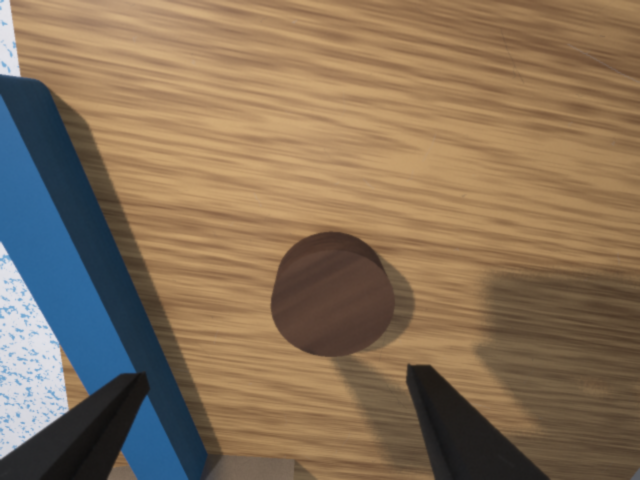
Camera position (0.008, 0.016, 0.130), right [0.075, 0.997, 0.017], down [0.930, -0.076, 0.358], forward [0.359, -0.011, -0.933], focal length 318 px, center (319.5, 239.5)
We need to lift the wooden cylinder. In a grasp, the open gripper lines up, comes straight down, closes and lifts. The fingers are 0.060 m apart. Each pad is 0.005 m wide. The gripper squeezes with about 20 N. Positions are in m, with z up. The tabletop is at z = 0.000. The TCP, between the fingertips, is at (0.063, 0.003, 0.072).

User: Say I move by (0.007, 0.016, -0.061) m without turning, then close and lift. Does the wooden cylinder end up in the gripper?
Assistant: Yes.

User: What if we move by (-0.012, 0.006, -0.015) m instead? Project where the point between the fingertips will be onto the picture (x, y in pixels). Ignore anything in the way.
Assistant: (300, 295)

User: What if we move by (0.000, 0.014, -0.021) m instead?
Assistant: (334, 318)
